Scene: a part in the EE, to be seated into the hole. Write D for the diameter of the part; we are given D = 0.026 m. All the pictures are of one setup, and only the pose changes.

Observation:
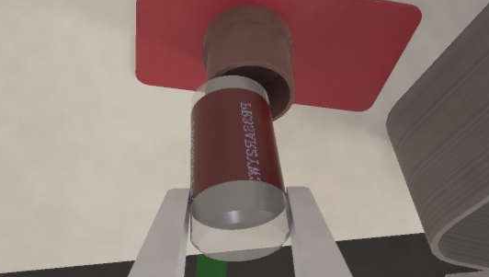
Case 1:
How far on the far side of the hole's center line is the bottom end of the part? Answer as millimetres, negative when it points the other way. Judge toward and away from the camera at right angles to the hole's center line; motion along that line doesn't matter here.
0.0

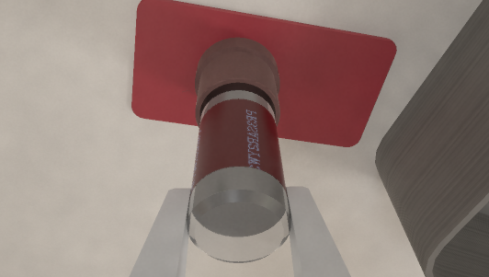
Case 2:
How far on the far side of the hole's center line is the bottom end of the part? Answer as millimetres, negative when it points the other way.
-0.7

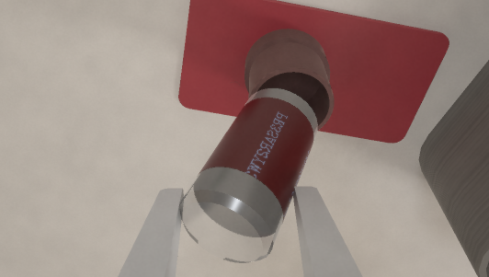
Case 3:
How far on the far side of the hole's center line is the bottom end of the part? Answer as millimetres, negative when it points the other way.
-0.8
